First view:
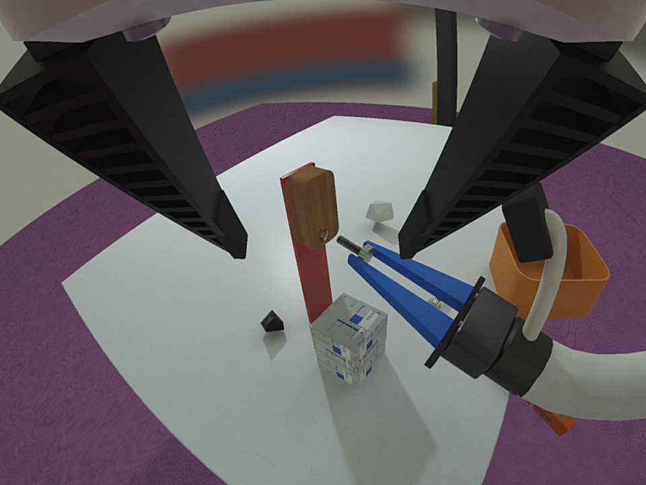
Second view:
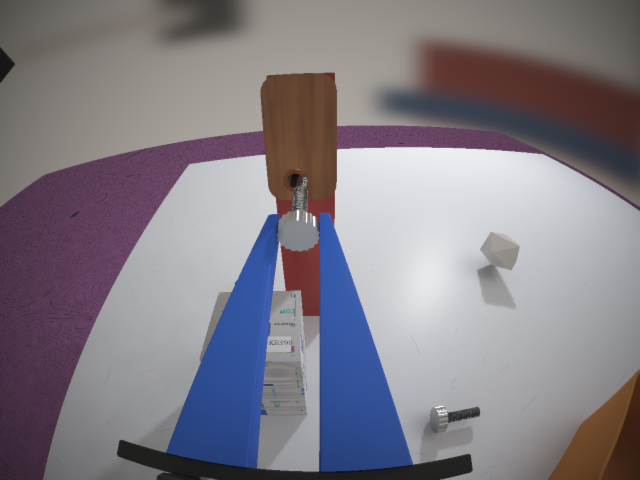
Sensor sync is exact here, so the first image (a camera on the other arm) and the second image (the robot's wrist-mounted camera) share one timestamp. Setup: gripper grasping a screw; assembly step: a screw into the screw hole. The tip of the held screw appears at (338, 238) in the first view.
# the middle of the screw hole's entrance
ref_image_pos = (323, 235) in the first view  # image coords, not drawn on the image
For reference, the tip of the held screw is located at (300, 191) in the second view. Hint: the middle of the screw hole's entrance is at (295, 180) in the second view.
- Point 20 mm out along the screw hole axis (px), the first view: (339, 242)
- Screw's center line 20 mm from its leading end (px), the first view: (355, 249)
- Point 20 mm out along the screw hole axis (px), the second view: (292, 194)
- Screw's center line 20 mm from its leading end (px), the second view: (299, 215)
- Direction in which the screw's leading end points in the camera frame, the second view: [-0.01, -0.70, 0.72]
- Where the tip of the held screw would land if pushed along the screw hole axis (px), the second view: (301, 181)
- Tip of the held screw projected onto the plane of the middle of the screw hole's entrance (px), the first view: (326, 233)

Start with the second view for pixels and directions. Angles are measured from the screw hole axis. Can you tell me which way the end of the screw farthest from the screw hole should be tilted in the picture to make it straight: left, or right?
Left

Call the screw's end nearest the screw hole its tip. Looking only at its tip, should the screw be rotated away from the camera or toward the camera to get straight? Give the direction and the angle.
Away from the camera, 11°

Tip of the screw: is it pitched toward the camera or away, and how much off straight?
Toward, 11°
